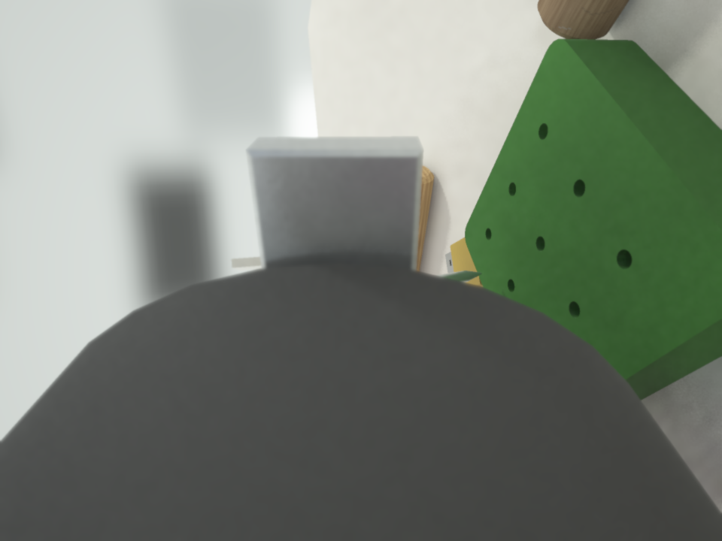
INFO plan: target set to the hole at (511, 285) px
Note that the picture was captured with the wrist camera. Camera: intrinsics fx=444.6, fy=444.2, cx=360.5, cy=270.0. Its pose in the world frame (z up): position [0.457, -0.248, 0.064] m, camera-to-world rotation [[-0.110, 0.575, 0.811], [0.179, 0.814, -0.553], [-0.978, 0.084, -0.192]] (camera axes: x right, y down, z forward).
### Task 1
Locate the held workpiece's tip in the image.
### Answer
(481, 273)
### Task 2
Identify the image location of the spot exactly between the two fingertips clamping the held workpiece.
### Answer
(358, 283)
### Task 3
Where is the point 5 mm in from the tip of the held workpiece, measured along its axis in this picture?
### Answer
(463, 276)
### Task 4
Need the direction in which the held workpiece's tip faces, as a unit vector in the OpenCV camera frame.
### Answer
[0.95, -0.15, 0.26]
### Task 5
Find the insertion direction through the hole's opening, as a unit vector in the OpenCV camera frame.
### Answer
[0.98, -0.08, 0.19]
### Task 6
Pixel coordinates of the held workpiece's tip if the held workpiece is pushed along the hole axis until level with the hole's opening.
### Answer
(495, 272)
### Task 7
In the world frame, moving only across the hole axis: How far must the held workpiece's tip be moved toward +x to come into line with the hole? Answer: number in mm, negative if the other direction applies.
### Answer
-4
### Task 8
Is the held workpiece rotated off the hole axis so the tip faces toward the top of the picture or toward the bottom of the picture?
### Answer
up
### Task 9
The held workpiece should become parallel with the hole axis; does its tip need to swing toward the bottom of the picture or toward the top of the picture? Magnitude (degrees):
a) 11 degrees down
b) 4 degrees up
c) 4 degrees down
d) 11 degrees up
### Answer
c
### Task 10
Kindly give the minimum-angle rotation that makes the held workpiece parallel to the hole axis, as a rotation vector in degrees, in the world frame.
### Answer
[6, 1, 0]
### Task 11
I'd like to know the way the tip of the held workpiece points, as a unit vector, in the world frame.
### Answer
[0.02, -0.10, -1.00]
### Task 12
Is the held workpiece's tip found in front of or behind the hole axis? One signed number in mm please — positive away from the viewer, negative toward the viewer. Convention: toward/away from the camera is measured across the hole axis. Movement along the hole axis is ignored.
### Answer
7
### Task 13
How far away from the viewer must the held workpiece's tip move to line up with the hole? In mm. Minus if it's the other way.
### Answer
-7
